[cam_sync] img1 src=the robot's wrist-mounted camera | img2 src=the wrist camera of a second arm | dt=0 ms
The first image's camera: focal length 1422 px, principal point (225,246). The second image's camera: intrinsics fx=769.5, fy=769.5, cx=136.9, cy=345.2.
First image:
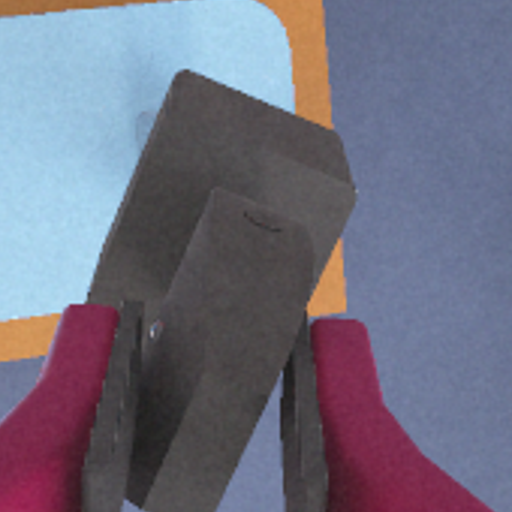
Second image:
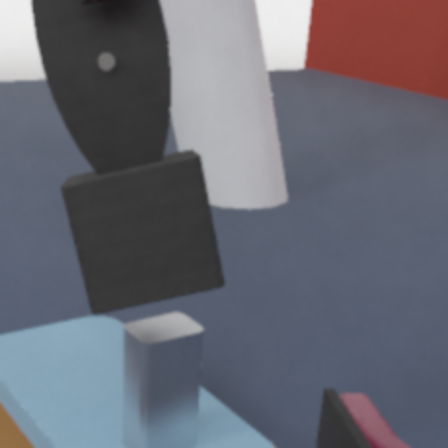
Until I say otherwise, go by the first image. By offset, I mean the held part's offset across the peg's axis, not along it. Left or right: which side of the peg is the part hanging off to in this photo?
left

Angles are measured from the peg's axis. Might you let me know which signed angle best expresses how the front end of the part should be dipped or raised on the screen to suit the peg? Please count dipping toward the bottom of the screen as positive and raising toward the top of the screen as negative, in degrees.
+8°

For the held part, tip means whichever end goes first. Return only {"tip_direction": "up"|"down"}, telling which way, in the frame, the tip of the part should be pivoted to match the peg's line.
{"tip_direction": "down"}

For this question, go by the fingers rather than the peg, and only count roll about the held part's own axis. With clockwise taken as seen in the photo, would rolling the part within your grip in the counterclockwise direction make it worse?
No

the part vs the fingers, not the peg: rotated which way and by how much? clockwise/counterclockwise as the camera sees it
clockwise, 20°

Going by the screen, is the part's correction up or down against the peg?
The correction is up on the screen.

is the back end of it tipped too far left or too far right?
left

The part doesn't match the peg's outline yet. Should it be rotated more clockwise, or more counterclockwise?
It should be rotated more counterclockwise.

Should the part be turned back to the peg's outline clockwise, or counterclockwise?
counterclockwise

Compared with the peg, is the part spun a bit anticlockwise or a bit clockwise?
clockwise
